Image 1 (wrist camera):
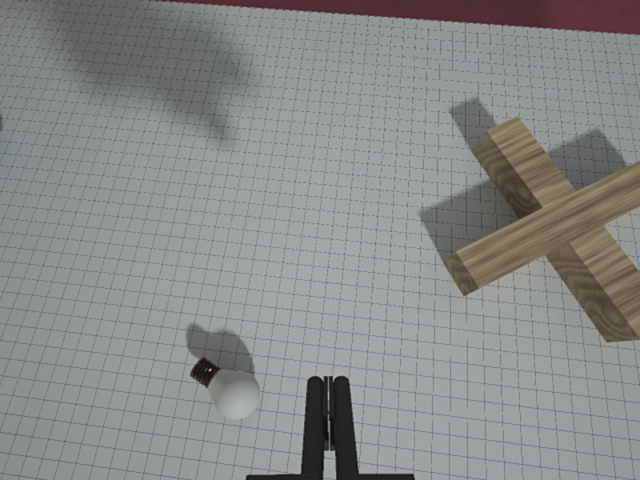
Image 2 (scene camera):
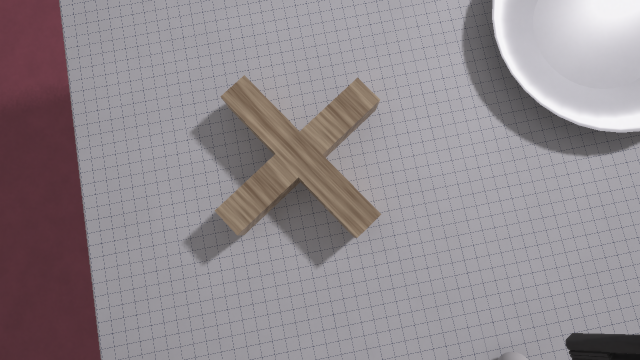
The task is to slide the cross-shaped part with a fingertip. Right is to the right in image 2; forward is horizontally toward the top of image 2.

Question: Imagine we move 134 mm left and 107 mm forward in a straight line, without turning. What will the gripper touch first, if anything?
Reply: Nothing
